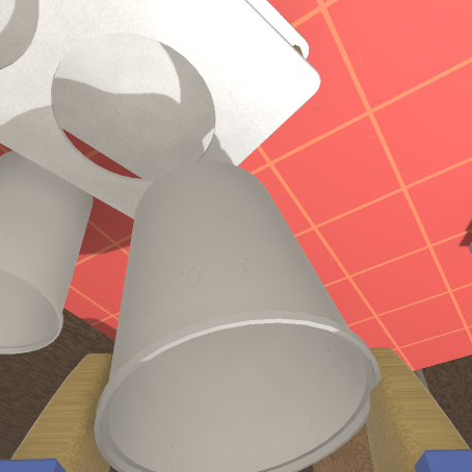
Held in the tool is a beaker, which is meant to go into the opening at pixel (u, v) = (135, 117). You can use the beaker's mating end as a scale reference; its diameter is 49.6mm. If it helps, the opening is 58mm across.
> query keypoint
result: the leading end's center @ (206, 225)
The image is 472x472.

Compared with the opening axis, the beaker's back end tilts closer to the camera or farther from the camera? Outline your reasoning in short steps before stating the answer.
Leading end at (206, 225)
50 mm back along its center line: (227, 332)
If it were straight, that would be at (198, 352)
The difference has a component of 19.6 px closer to the camera
At about 2.18 px/mm, that's 19.6 / 2.18 = 9.0 mm
Its back end leans asin(9.0 / 50) = 10° that way, so its leading end points farther from the camera
Answer: closer
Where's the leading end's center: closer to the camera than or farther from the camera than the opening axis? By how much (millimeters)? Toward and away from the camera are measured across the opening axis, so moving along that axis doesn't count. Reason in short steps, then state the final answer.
Leading end at (206, 225), opening at (135, 117)
Gap along the axis ≈ 29.1 mm
Pushed straight in, it lands at (209, 176)
Its miss has a component of 43.0 px farther from the camera
Scale that way ≈ 2.22 px/mm
Offset = 43.0 / 2.22 = 19.4 mm
Answer: farther, 19.4 mm
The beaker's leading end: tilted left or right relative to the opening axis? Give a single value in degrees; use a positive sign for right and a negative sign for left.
-7
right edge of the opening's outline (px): (213, 134)
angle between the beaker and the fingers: 11°
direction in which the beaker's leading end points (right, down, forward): [-0.17, -0.56, 0.81]
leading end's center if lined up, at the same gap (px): (119, 163)
